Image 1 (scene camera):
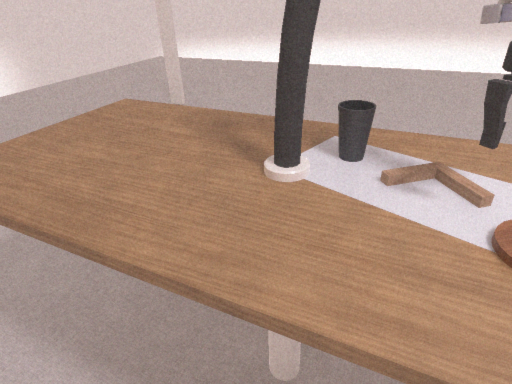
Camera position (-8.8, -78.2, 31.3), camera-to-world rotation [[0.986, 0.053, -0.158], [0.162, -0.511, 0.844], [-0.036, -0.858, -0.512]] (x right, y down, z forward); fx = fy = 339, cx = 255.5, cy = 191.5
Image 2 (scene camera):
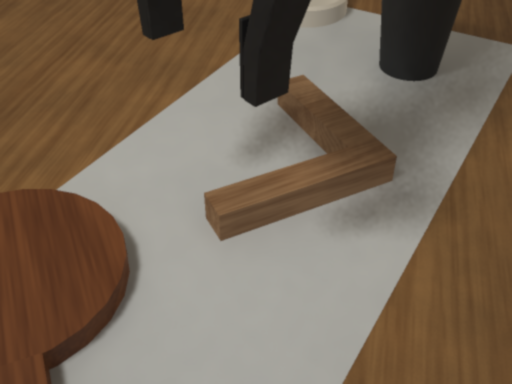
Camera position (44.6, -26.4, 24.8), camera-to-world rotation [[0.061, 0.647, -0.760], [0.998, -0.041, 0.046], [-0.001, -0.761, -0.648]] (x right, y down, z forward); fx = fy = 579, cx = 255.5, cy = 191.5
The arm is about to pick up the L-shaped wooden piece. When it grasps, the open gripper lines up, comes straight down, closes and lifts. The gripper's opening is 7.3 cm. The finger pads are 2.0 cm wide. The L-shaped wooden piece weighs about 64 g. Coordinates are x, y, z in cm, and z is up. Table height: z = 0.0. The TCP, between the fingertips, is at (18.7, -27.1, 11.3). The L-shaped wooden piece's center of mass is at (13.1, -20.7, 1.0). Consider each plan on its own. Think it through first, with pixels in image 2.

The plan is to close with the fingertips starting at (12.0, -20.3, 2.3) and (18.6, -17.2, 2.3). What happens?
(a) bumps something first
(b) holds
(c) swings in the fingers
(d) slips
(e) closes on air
Open fingertips: (316, 130) and (383, 190)
Their height above the table: 2.3 cm
Way in: clear.
Between the pads: nothing. They close 0.2 cm short of it.
Answer: e

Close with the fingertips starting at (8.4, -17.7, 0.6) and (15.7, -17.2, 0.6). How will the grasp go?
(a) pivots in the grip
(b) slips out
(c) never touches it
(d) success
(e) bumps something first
Open fingertips: (342, 121) and (369, 182)
Their height above the table: 0.6 cm
Way in: a finger hits the L-shaped wooden piece at (373, 164).
Answer: e

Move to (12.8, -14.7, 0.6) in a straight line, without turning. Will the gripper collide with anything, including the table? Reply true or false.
Path of the gripper's tip: (209, 60) to (395, 153)
Height above the table: 11.3 cm to 0.6 cm
After 15.1 cm, a finger hits the L-shaped wooden piece at (327, 124).
Answer: true
